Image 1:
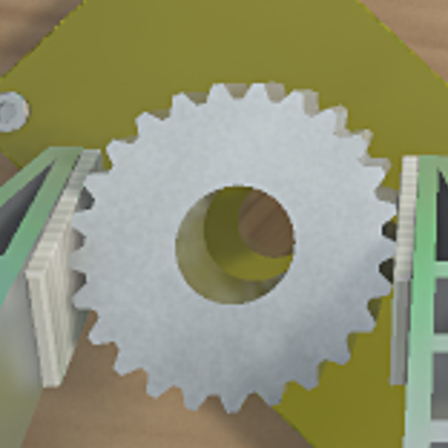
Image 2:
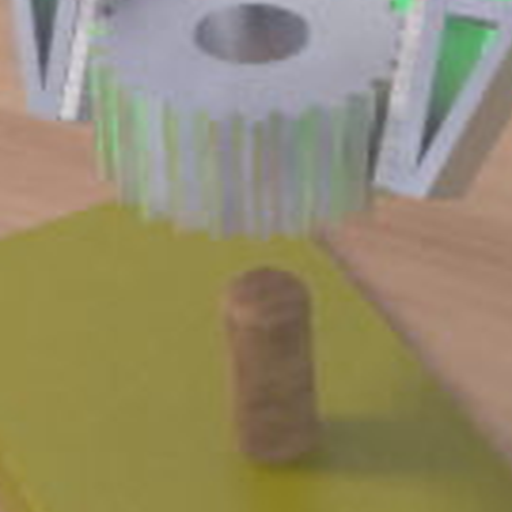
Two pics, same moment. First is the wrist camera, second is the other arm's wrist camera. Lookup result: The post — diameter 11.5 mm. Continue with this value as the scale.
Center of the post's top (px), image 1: (276, 219)
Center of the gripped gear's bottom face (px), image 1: (257, 227)
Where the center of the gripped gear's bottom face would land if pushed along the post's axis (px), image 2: (264, 290)
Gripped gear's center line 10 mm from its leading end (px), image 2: (252, 79)

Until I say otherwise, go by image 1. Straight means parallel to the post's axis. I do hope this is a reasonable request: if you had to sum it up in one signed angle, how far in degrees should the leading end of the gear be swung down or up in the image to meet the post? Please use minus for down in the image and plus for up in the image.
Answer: -3°
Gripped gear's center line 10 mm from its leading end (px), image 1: (244, 237)
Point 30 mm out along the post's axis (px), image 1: (250, 233)
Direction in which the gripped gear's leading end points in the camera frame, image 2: [0.00, 0.74, 0.68]
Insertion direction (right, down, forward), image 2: [0.05, 0.70, 0.71]
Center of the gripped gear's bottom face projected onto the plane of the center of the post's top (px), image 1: (275, 217)
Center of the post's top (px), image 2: (264, 288)
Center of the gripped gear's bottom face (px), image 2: (253, 151)
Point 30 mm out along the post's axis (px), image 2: (248, 91)

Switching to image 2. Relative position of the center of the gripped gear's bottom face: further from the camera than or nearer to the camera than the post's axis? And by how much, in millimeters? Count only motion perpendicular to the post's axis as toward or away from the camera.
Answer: 0.3 mm nearer
